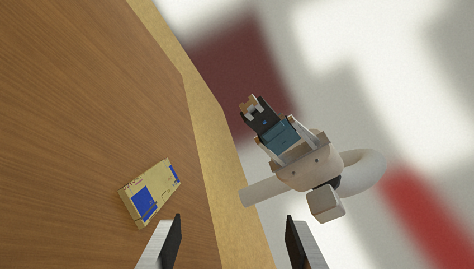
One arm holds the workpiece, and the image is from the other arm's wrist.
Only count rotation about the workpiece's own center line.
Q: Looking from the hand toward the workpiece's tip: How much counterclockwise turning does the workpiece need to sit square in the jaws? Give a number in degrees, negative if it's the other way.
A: 9
